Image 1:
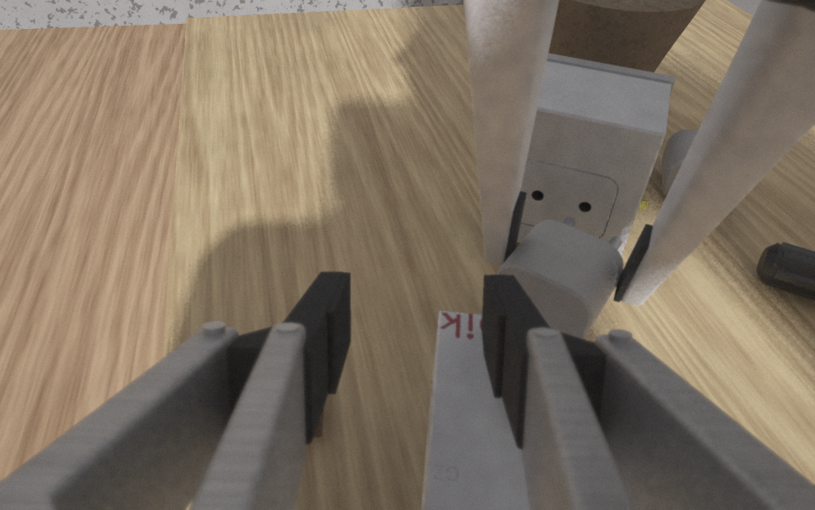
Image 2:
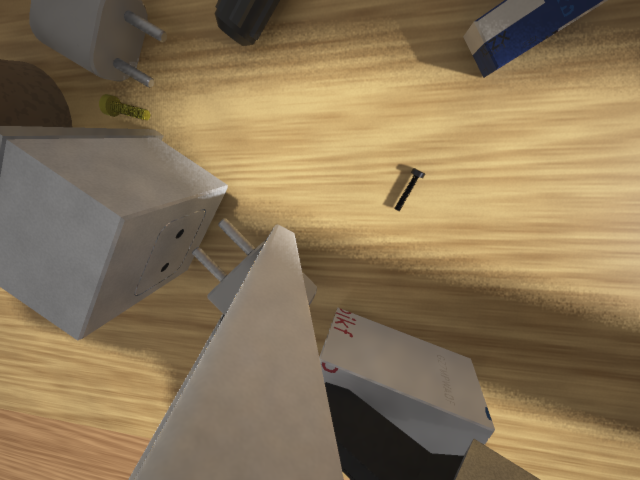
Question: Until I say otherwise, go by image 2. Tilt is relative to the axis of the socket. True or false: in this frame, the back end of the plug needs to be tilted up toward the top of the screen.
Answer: True

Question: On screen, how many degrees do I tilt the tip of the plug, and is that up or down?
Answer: 11°, down

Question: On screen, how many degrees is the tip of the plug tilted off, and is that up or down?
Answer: 11°, up

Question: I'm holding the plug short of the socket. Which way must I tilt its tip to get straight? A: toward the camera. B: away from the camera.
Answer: B

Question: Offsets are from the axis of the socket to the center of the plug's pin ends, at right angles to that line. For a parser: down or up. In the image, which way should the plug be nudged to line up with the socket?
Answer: down

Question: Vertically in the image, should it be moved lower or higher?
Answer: Lower

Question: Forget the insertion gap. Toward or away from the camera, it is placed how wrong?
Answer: Too much toward the camera

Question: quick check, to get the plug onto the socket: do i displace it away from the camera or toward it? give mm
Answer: away from the camera, 6.3 mm
